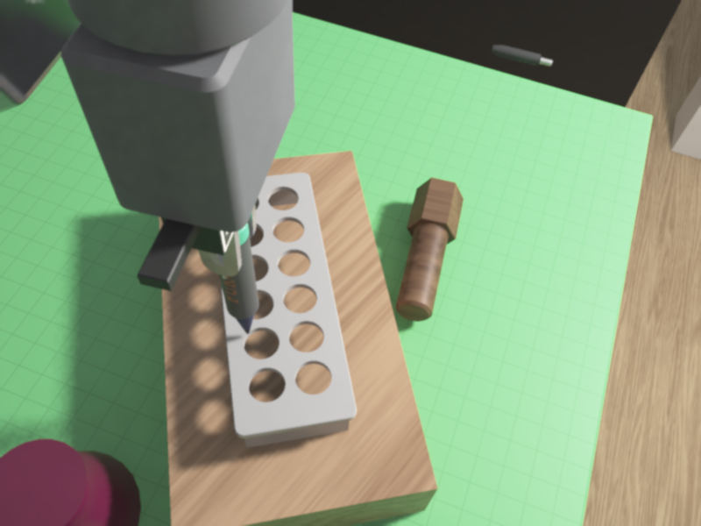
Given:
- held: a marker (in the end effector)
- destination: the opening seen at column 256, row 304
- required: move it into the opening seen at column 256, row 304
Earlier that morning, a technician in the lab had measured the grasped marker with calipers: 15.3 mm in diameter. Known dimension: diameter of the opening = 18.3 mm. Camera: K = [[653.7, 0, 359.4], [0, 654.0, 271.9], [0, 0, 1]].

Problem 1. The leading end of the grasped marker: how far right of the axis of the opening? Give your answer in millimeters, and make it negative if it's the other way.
-6.8
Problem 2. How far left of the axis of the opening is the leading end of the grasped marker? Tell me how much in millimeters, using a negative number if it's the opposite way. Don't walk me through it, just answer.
6.8
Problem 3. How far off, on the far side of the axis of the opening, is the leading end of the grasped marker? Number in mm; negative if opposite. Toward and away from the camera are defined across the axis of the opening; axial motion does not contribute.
-17.4
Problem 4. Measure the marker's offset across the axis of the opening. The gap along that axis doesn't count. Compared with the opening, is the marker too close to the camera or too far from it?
Too close
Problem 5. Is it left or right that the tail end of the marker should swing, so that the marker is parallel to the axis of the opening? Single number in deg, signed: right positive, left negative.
0
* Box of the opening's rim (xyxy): [239, 289, 273, 319]
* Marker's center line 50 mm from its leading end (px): (238, 280)
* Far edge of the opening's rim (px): (254, 289)
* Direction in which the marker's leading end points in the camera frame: [-0.06, 0.54, 0.84]
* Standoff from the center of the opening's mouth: 2.9 mm
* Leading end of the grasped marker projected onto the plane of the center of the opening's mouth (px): (248, 335)
